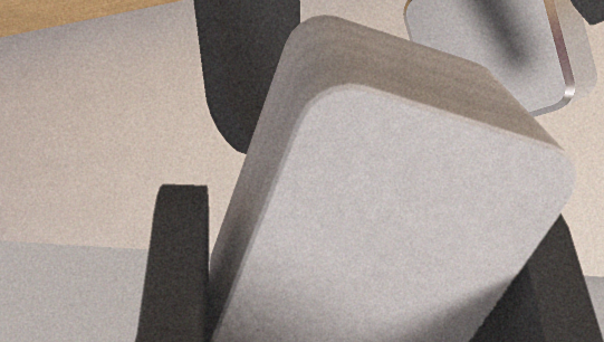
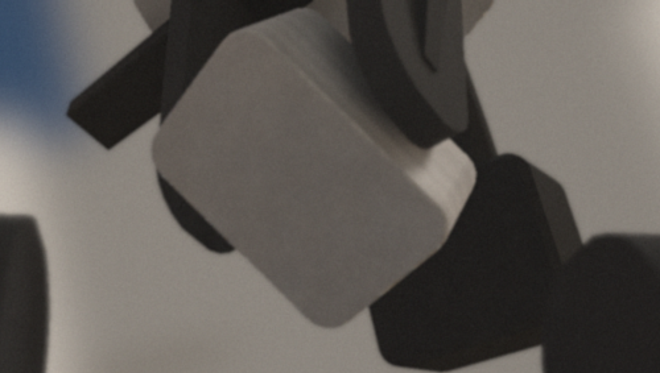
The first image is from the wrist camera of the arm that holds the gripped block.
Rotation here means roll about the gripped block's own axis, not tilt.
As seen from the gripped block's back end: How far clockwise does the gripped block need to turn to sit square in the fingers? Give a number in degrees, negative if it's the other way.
-16
